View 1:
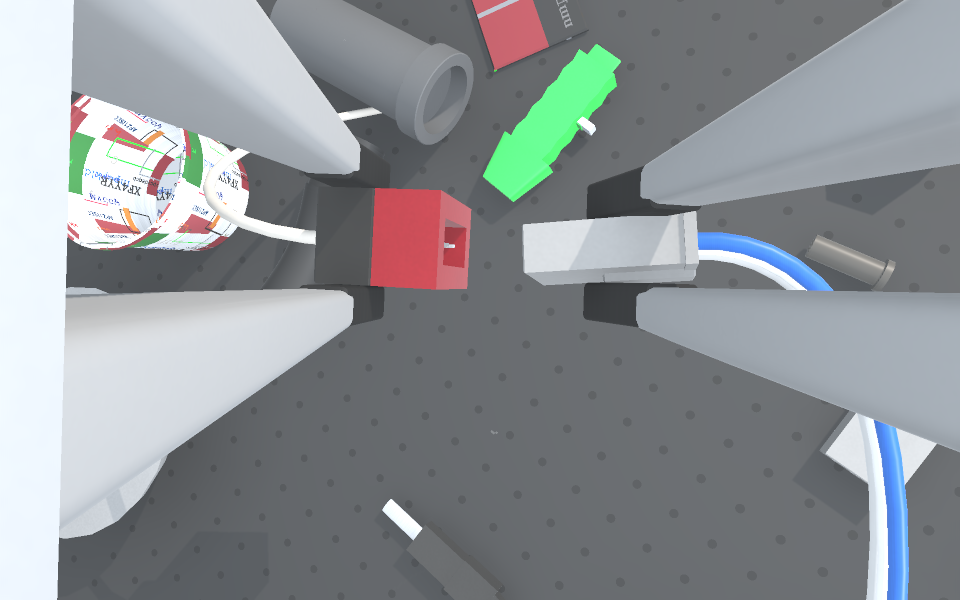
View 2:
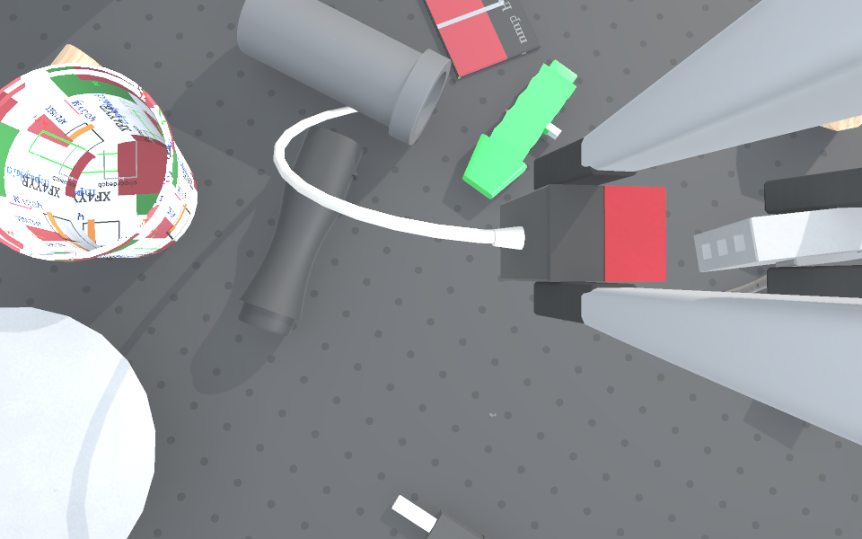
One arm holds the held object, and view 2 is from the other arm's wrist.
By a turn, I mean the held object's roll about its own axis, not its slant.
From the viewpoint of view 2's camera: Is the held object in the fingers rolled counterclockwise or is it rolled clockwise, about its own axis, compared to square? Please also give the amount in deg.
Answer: Counterclockwise, 5 degrees
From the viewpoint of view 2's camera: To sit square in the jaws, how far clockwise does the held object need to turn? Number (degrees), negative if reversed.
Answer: 5
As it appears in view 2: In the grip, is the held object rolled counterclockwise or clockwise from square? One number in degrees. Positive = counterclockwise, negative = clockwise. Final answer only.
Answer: 5
